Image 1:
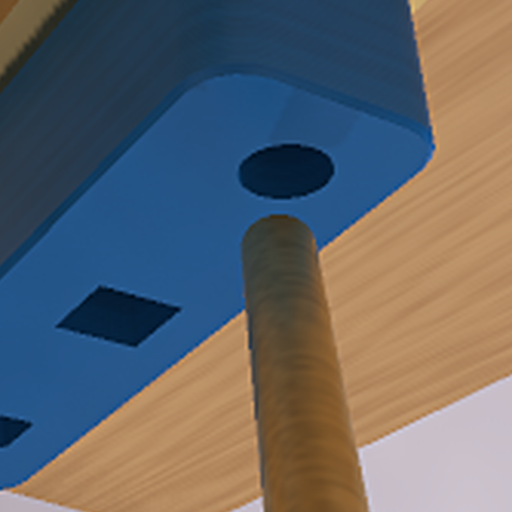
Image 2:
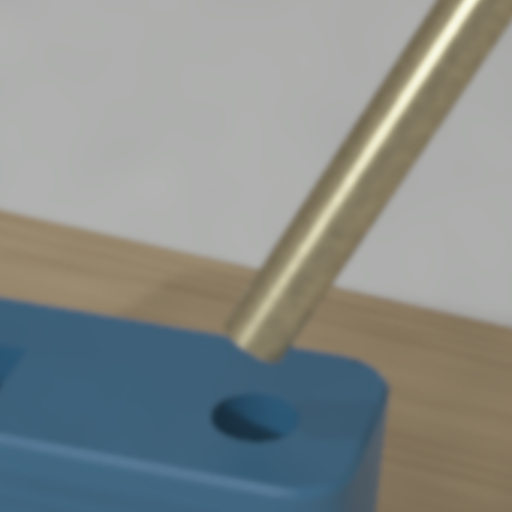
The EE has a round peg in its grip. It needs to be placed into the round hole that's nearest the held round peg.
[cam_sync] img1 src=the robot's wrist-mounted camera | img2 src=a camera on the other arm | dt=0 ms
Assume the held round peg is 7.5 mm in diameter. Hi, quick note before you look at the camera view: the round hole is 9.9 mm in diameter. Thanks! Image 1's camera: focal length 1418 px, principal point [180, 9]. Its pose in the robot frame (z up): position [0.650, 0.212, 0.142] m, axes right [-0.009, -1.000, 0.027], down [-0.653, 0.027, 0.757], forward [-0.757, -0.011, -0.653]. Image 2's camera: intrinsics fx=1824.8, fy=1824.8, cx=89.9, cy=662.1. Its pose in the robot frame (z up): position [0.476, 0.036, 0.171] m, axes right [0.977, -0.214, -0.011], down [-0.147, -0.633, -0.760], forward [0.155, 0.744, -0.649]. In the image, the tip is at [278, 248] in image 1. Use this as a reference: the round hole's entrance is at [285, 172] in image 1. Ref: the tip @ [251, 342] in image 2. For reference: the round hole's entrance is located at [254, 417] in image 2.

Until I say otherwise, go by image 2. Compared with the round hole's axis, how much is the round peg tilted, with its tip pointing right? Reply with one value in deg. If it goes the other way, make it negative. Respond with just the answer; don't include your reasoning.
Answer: -30
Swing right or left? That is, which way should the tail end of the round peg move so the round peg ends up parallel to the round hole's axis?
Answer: Left
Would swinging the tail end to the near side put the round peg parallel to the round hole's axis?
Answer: Yes
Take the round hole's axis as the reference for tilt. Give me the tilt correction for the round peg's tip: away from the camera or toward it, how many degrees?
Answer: Away from the camera, 12°
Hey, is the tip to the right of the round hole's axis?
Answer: No
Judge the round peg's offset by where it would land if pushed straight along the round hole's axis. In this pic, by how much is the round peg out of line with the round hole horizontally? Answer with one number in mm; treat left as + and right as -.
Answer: +0.8 mm
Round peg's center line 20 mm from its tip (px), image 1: [293, 356]
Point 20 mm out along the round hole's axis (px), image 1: [302, 351]
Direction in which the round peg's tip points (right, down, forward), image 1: [0.00, -0.30, 0.96]
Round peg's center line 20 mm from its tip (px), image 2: [357, 184]
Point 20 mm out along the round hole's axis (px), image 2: [264, 253]
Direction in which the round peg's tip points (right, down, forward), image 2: [-0.50, 0.73, 0.45]
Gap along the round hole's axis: 8.8 mm
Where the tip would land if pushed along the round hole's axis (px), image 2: [248, 411]
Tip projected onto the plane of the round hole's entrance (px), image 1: [272, 174]
